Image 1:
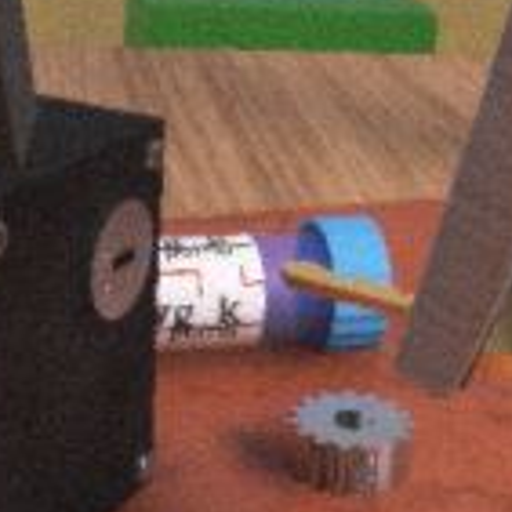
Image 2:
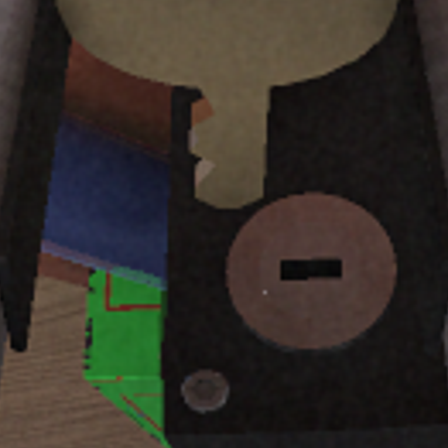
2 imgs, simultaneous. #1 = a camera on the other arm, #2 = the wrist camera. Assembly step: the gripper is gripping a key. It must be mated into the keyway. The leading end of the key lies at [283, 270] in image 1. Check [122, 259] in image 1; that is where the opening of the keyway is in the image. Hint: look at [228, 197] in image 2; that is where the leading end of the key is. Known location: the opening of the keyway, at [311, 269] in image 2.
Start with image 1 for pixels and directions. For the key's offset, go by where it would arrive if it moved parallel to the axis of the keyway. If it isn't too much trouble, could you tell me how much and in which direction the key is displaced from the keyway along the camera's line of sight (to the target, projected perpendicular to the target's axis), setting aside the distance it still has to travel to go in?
7 mm away from the camera
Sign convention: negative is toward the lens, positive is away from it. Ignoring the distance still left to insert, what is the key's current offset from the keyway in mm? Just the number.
7
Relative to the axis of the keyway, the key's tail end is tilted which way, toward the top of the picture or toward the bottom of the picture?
Down
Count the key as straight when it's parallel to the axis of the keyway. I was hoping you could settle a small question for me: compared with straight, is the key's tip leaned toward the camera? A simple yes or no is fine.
No
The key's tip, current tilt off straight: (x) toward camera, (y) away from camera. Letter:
y
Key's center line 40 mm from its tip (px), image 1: [494, 327]
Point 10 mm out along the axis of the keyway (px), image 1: [172, 271]
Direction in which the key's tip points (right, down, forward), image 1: [-0.90, -0.23, 0.37]
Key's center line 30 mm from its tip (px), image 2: [227, 60]
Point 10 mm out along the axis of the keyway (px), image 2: [308, 241]
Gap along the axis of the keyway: 28 mm
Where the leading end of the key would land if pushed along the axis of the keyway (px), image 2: [248, 282]
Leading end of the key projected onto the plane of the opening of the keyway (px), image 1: [145, 238]
